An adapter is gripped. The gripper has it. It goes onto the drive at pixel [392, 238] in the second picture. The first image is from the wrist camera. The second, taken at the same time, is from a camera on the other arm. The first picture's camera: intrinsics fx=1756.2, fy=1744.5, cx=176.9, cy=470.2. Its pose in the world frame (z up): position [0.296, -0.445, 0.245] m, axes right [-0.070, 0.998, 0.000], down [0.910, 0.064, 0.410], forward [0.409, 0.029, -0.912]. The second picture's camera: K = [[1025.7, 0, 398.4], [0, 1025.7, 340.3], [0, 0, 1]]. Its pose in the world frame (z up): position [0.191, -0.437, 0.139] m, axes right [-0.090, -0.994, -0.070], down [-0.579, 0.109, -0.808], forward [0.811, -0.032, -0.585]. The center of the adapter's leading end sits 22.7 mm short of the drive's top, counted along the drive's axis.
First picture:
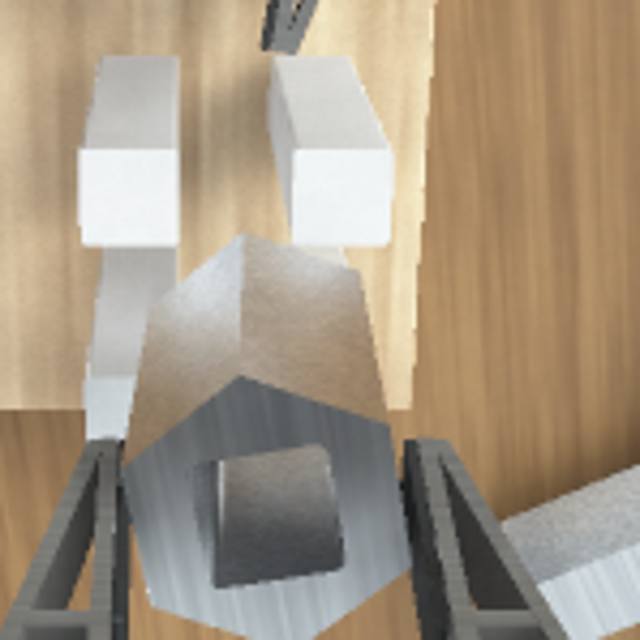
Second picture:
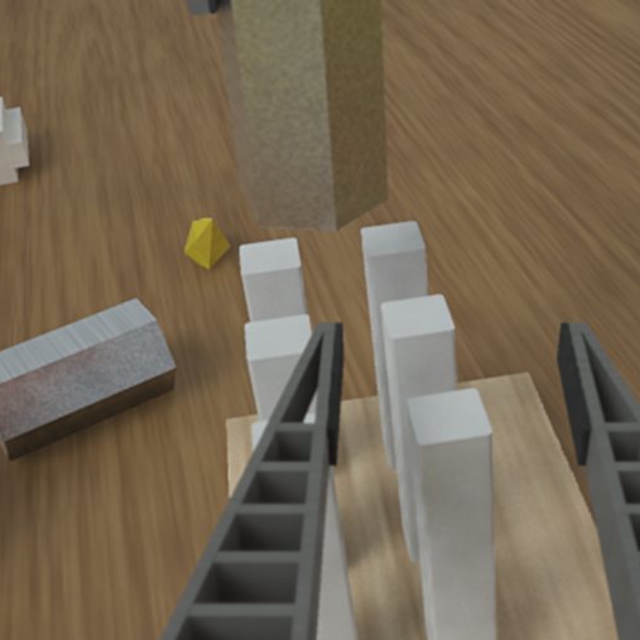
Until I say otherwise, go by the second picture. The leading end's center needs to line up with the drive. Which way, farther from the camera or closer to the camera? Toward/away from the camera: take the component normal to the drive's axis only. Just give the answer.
farther
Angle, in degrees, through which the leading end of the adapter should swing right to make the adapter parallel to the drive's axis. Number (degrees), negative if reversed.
2.5
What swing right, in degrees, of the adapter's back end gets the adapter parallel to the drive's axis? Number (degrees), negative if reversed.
-2.5
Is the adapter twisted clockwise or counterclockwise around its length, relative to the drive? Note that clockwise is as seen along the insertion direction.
counterclockwise
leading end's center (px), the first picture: (264, 346)
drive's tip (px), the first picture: (132, 420)
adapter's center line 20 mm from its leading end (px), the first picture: (265, 405)
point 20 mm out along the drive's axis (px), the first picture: (128, 481)
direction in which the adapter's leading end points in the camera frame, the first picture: [0.04, -0.39, 0.92]
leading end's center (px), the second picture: (313, 196)
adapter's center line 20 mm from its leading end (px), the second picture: (305, 97)
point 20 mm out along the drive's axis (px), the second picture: (385, 155)
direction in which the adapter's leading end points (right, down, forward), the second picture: [0.03, 0.80, 0.60]
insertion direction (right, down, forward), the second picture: [0.07, 0.81, 0.58]
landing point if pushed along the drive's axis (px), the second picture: (326, 295)
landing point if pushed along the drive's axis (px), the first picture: (257, 286)
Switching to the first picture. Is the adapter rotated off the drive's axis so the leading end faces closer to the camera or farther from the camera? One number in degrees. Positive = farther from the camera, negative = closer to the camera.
1.3
